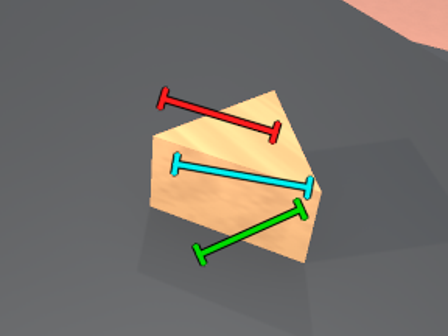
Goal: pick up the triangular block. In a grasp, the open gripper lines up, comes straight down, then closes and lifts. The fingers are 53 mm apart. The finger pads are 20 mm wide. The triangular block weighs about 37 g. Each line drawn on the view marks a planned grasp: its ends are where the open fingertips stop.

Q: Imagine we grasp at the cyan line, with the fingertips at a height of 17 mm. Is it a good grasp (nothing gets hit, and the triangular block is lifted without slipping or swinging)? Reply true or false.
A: false
